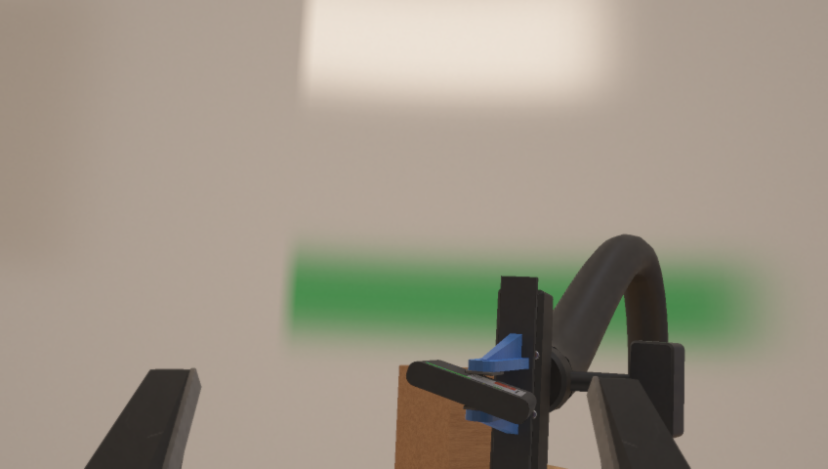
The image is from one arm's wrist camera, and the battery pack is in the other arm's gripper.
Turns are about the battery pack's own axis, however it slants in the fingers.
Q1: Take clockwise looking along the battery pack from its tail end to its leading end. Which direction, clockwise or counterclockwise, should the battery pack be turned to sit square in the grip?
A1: Clockwise

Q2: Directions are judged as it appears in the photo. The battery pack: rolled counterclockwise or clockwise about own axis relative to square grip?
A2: Clockwise

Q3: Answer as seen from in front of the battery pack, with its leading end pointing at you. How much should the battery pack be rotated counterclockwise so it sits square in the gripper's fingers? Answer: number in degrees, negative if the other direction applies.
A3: +14.9

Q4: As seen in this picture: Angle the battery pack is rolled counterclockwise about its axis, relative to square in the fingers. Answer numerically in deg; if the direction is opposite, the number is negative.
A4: -14.9
